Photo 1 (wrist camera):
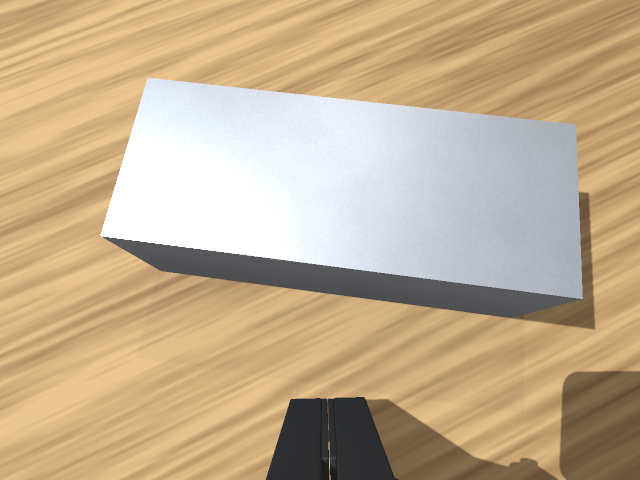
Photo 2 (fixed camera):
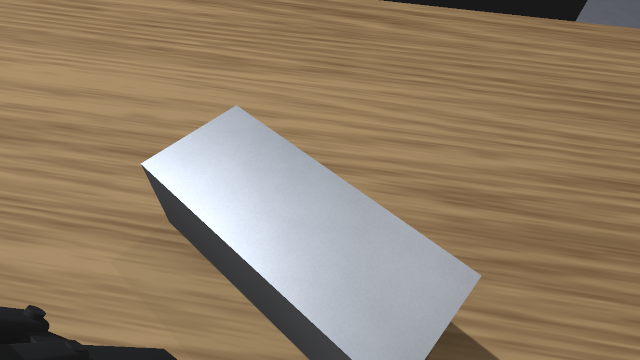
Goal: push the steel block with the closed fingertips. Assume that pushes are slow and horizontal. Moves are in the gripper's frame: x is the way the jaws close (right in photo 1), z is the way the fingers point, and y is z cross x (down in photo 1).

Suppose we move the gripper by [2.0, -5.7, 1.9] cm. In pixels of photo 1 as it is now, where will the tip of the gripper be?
[381, 221]

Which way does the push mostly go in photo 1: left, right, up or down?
up

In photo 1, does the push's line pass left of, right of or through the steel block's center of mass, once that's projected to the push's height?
Right of it

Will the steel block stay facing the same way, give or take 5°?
No
